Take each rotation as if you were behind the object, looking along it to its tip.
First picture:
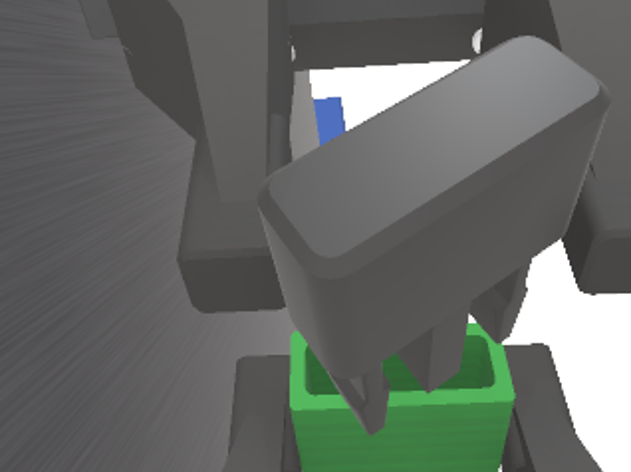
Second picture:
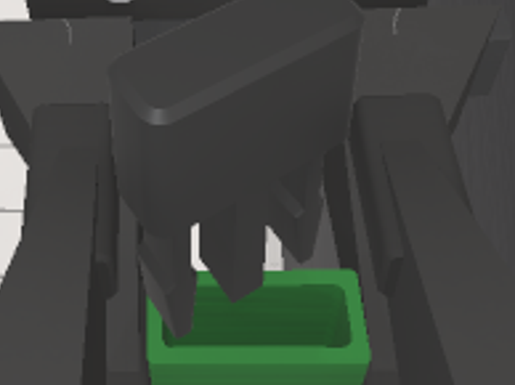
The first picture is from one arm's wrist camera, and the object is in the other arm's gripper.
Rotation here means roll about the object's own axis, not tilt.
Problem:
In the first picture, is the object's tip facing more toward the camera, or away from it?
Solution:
away
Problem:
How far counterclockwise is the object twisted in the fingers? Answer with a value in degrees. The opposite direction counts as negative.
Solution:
32
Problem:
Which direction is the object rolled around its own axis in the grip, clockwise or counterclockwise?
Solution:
counterclockwise
